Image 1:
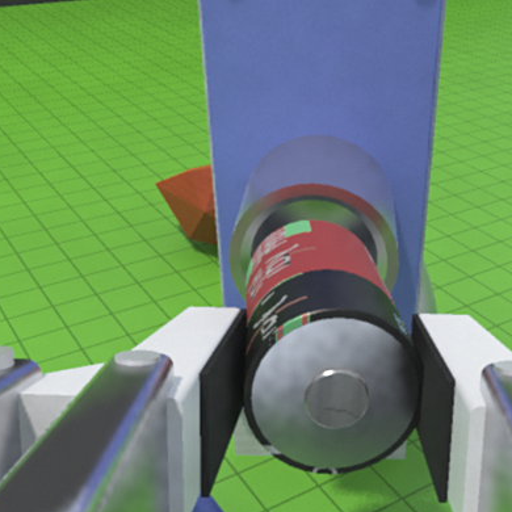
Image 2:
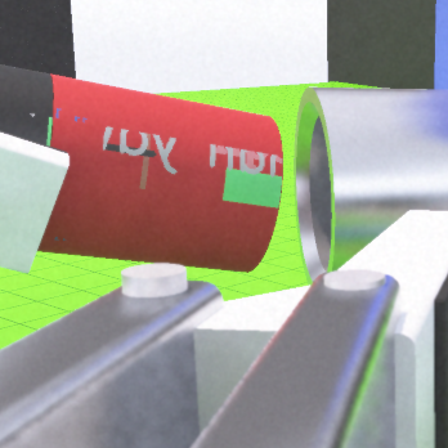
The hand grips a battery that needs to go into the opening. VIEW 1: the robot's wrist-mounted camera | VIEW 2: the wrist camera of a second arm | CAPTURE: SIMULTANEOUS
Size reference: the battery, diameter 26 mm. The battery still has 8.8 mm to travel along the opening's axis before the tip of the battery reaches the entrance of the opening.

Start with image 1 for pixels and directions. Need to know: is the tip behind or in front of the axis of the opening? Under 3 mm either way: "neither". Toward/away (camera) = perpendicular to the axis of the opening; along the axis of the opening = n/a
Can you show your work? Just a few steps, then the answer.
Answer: Image 1: tip at (311, 283), opening at (313, 263)
Image 2: tip at (257, 194), opening at (312, 194)
Let g be the gap along the axis, d the offset away from image 1's camera, and s the offset to the right in image 1
s ≈ 0.0 mm
In image 1 it looks 4.0 mm out along the axis: 0.48 g + 0.88 d = 4.0
In image 2 it looks 8.7 mm out along the axis: 0.98 g + 0.05 d - 0.17 s = 8.7
Solving: g = 8.9 mm, d = -0.3 mm
=> neither
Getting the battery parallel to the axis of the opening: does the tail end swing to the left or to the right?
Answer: Left
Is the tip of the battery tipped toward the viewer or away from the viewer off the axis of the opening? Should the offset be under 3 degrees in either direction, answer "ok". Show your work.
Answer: Tip at (311, 283)
50 mm back along its center line: (336, 396)
If it were straight, that would be at (294, 455)
The difference has a component of 56.3 px toward the viewer
At about 5.33 px/mm, that's 56.3 / 5.33 = 10.6 mm
Its tail end leans asin(10.6 / 50) = 12° that way, so its tip points away from the viewer
=> Away
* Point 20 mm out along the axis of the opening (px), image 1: (308, 314)
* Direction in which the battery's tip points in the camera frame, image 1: [-0.12, -0.39, 0.91]
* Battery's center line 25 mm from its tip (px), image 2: (90, 169)
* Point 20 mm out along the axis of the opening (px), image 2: (184, 198)
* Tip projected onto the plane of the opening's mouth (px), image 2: (312, 192)
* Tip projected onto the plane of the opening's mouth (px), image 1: (313, 262)
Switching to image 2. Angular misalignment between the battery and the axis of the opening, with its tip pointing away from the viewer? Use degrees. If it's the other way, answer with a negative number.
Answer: +9
